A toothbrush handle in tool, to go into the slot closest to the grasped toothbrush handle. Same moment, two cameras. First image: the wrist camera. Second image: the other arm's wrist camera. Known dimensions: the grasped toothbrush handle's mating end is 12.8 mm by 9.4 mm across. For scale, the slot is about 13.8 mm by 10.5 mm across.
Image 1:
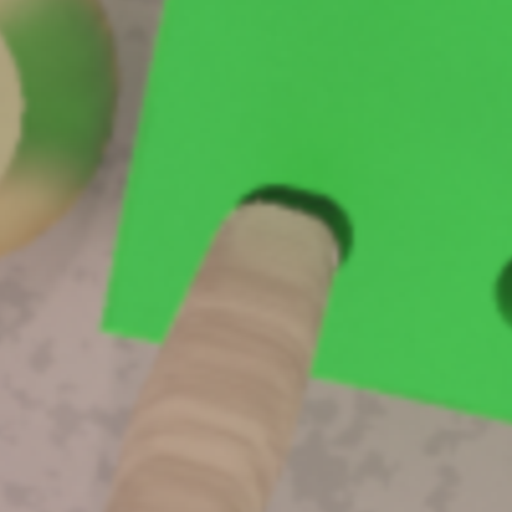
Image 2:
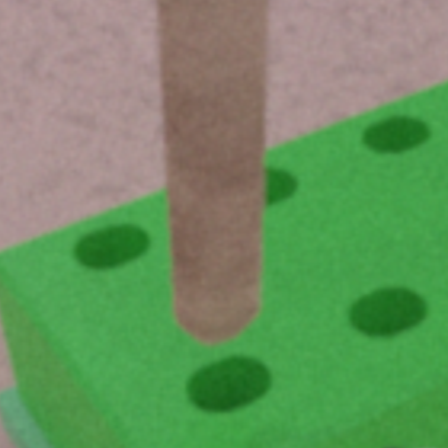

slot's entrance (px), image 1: (290, 233)
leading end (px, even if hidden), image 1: (279, 241)
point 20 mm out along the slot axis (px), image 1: (272, 283)
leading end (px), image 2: (217, 328)
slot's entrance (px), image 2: (228, 383)
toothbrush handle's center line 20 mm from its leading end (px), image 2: (216, 220)
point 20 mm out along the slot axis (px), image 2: (225, 283)
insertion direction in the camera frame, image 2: [0.00, 0.61, 0.79]
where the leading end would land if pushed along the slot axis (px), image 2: (219, 378)
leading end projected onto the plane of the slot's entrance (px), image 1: (289, 217)

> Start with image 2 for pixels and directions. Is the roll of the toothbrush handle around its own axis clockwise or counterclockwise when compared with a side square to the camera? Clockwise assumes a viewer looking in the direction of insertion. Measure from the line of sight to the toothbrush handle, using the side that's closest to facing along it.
counterclockwise

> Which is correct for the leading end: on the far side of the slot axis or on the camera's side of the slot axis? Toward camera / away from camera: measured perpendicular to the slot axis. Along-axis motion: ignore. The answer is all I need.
far side

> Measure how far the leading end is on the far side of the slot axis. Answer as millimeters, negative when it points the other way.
+1.2

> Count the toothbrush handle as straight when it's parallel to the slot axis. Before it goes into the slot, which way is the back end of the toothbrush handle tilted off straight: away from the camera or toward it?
The back end is tilted 2° toward the camera.

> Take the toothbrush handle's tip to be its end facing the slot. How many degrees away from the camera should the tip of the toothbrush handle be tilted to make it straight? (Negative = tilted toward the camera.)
-2°

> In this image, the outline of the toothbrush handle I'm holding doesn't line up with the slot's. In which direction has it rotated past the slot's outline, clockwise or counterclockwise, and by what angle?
Clockwise, 4°.

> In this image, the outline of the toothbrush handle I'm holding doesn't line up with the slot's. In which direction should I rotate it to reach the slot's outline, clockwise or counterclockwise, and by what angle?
Counterclockwise, 4°.

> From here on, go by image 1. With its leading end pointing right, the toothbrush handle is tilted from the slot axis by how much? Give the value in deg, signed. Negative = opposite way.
+1
